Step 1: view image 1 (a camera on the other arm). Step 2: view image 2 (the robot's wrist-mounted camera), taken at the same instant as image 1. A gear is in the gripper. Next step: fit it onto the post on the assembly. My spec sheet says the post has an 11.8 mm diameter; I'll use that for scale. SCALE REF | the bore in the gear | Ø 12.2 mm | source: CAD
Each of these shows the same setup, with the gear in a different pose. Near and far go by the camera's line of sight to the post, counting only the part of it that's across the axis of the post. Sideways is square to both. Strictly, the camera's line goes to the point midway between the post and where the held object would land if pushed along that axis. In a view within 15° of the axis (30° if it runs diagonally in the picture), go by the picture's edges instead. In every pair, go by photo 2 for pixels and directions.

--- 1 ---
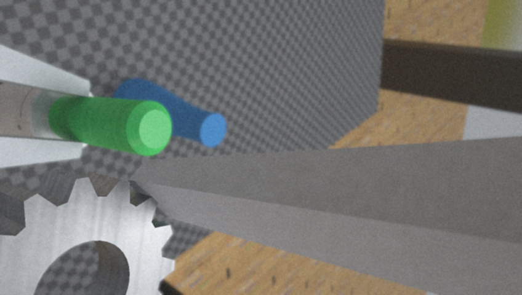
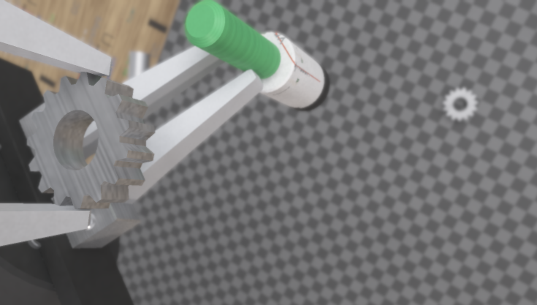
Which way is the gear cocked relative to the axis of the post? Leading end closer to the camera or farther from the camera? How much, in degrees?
0°
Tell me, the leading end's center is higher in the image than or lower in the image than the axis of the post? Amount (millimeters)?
lower, 33.7 mm
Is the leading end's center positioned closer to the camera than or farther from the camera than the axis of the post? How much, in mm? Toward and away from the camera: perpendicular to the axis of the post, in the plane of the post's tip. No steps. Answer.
farther, 0.2 mm
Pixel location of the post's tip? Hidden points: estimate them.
[200, 21]

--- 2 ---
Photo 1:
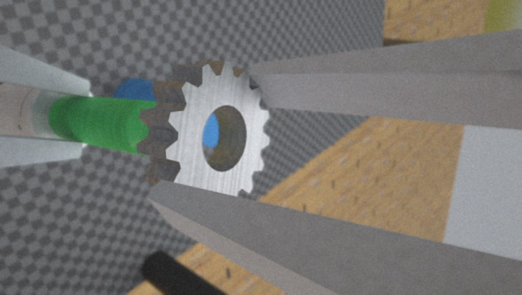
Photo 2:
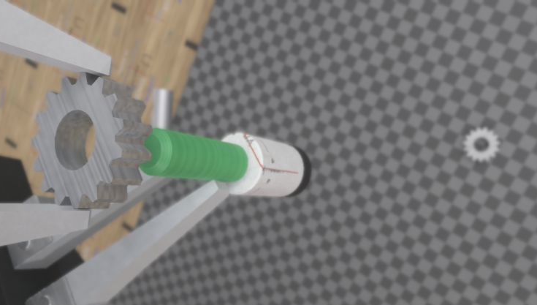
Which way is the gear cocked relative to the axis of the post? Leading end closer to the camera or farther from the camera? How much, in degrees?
0°
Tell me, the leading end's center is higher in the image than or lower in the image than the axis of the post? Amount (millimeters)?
0.0 mm
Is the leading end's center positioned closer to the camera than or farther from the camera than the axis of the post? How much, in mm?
0.0 mm
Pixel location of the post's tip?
[148, 150]

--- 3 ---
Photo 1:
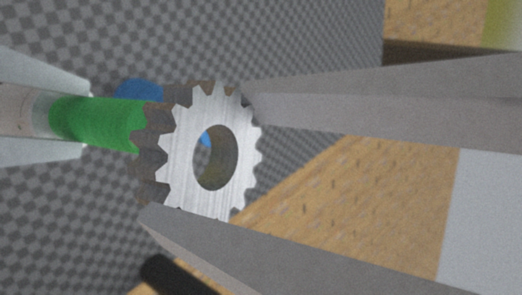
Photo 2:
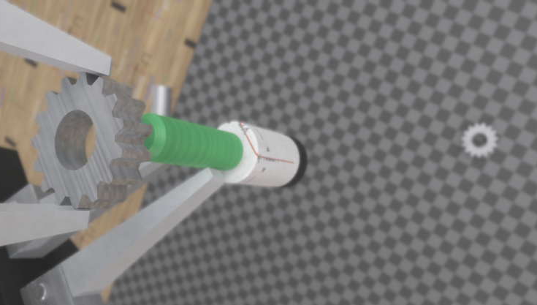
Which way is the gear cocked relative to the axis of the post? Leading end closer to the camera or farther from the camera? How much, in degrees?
0°
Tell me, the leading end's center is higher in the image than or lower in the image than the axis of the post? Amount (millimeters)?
lower, 3.2 mm
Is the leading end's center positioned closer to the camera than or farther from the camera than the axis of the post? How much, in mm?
closer, 1.8 mm
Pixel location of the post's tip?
[141, 135]

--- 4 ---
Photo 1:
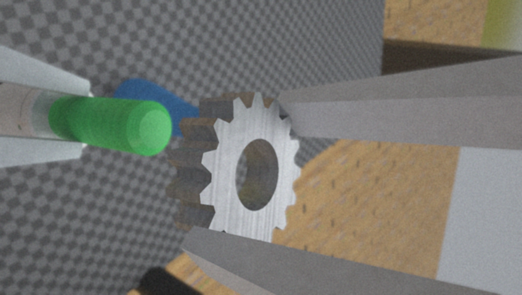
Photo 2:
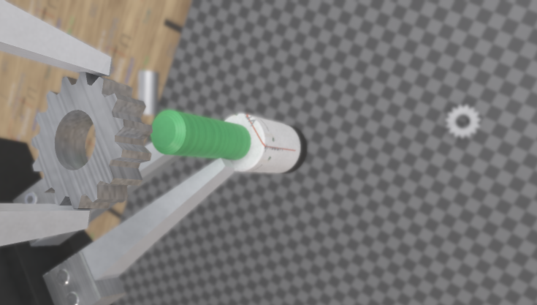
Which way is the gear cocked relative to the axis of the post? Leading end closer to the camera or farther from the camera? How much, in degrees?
closer, 3°
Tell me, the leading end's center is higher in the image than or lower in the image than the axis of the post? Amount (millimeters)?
lower, 4.6 mm
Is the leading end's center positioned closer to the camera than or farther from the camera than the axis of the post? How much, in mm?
closer, 3.3 mm
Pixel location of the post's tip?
[163, 131]
